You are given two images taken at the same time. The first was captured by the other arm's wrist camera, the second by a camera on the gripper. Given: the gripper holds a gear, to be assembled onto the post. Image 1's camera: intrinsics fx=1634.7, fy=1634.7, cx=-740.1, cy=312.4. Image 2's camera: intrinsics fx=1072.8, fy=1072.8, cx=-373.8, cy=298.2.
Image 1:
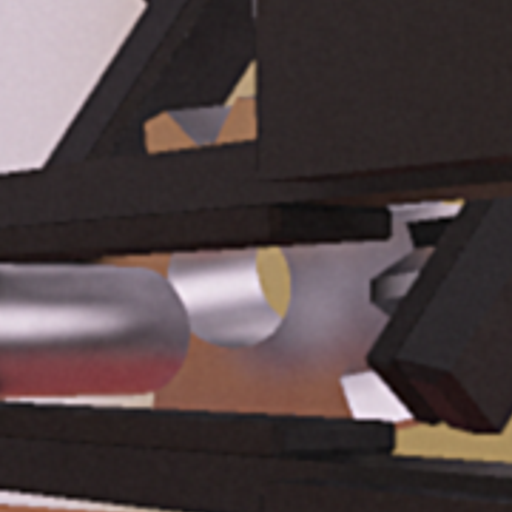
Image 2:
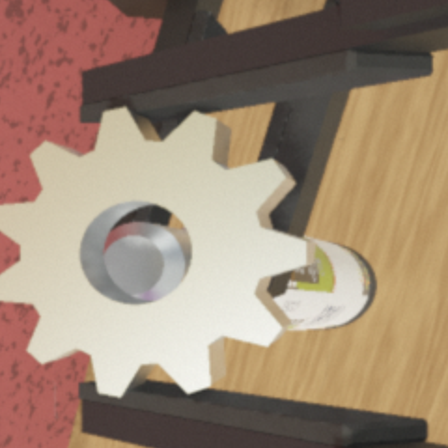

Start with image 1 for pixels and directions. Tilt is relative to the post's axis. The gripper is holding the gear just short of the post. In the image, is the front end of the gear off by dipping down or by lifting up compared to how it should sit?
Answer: down

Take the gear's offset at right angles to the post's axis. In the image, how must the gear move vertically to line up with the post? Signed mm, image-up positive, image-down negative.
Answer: -4.3 mm

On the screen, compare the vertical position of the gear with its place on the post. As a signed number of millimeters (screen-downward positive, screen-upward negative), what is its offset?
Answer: -4.3 mm

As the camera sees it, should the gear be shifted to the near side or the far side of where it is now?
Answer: the far side
